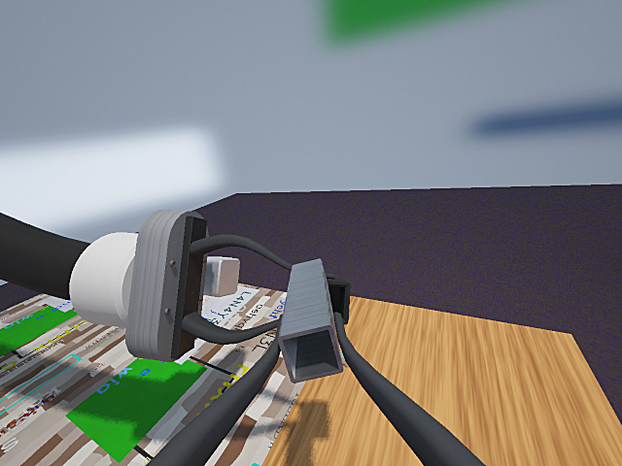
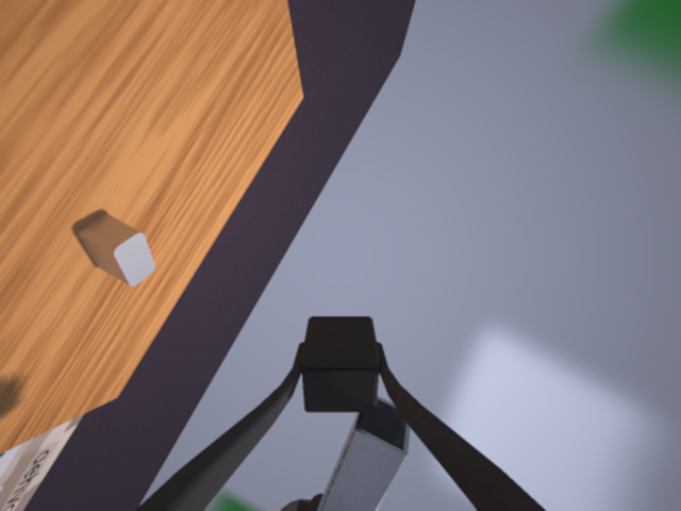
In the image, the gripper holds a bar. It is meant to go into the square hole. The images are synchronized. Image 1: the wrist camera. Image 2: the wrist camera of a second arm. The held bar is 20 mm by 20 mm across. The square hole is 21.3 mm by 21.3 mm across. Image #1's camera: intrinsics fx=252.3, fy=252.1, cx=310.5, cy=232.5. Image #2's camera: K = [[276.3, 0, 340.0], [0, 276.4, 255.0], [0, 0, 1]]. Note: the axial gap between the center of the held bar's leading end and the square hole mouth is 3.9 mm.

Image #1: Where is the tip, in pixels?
[309, 275]
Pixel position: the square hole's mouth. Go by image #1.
[329, 302]
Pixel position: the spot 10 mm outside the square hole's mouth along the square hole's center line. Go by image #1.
[331, 305]
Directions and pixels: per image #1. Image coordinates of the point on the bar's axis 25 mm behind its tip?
[310, 292]
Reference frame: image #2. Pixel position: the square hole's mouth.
[340, 382]
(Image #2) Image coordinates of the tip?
[384, 420]
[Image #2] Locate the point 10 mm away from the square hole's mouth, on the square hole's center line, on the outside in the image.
[340, 399]
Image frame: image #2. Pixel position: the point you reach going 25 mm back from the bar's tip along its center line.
[365, 461]
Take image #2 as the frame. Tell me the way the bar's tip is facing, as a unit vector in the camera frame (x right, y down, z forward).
[0.27, -0.90, -0.35]
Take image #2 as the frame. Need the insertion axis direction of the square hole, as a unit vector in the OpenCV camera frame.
[0.00, -0.92, -0.39]
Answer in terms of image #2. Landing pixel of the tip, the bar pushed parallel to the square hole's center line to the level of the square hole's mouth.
[385, 413]
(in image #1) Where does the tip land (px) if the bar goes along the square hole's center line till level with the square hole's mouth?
[309, 275]
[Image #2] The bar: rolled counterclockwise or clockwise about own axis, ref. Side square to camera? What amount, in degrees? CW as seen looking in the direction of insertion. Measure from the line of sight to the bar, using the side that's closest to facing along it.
10 degrees clockwise
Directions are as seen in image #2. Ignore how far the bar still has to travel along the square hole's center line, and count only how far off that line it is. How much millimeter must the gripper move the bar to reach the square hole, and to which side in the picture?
18.5 mm to the left
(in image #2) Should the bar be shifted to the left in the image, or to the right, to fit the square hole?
It should be shifted to the left.
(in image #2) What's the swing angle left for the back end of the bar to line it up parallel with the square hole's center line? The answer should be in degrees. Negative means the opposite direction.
-15
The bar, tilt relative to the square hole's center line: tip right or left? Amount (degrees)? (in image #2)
15 degrees right
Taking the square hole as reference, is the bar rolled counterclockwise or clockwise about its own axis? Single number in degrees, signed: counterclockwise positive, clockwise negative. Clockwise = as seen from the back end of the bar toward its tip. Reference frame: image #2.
+19
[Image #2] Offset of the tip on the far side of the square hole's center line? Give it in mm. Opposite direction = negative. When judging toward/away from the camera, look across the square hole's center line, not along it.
-12.4
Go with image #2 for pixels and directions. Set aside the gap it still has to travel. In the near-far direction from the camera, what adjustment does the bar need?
Move it farther from the camera.
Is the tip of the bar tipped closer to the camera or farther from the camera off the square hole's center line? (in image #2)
farther
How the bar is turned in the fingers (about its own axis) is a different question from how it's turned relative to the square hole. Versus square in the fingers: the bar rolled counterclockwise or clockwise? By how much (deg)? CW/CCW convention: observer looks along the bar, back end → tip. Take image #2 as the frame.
13 degrees counterclockwise
